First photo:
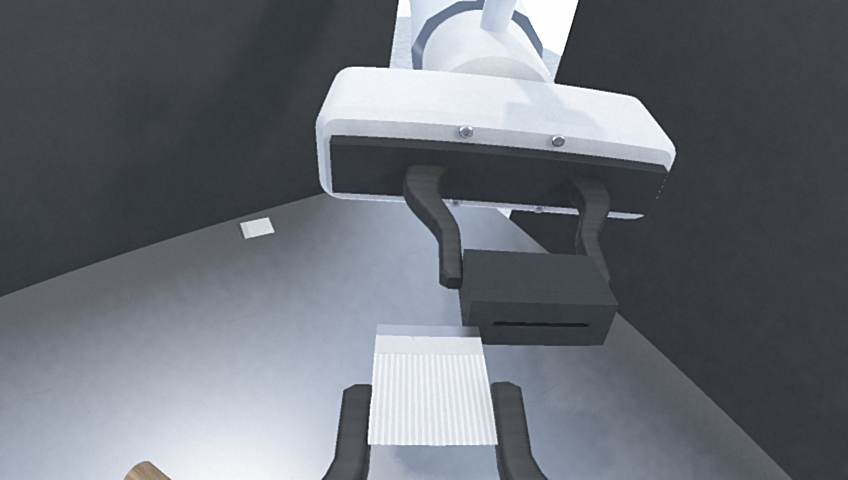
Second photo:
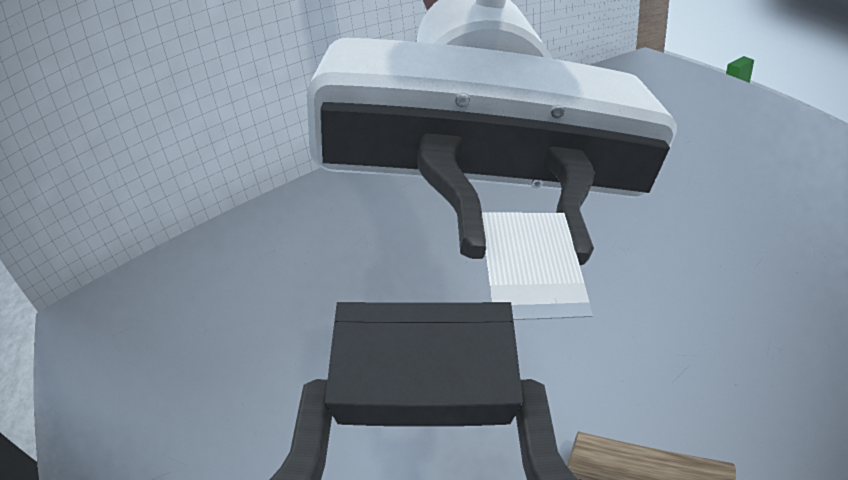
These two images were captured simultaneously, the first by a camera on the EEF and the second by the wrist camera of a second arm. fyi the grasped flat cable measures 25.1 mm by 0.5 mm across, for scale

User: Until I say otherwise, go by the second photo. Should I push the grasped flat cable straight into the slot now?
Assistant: Not yet. Move the grasped flat cable 28.6 mm left and 5.9 mm towards the camera. Then slide it straight in.
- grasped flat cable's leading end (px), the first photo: [428, 326]
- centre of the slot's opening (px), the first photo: [542, 325]
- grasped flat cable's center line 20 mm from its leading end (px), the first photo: [431, 387]
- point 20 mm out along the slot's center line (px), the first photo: [561, 383]
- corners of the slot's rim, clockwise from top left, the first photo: [493, 322], [589, 324], [588, 327], [493, 326]
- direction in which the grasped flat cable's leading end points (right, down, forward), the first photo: [-0.03, -0.51, 0.86]
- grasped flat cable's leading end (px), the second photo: [544, 318]
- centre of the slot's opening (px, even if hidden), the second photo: [423, 318]
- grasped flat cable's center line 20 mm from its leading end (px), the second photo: [532, 253]
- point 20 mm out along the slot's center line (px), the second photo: [423, 252]
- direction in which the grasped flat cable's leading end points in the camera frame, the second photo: [0.02, 0.76, -0.65]
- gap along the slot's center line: 0.4 mm
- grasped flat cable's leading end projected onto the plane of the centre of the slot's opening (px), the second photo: [545, 319]
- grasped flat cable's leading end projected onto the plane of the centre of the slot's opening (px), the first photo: [428, 325]
